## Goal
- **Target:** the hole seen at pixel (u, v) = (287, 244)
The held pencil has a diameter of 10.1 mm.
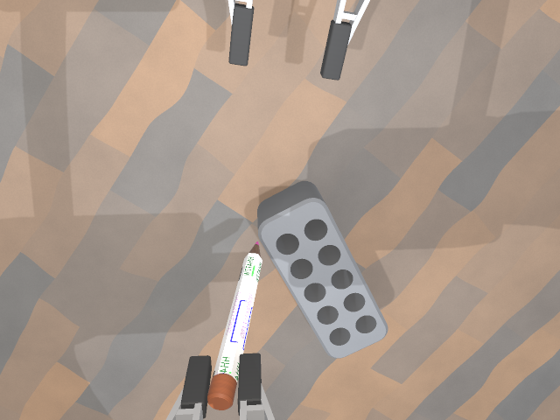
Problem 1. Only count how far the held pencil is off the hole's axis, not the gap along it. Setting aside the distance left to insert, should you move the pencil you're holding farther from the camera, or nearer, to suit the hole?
Farther

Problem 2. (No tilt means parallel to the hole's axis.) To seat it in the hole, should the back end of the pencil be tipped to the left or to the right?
right

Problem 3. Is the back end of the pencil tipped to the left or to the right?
left

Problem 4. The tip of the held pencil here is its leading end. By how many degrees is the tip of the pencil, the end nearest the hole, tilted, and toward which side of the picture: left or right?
10° to the right

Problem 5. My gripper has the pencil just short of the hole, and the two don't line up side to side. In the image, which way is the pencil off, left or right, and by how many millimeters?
Left, 17.3 mm

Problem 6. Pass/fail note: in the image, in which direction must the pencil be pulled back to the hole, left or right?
Right

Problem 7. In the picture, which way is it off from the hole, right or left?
left

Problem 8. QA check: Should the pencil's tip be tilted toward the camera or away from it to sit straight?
The tip should be tilted 12° away from the camera.

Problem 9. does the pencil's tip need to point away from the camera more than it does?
yes

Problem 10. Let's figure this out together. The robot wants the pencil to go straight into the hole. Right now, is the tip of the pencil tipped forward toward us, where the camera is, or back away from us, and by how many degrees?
Forward toward us, 12 degrees.
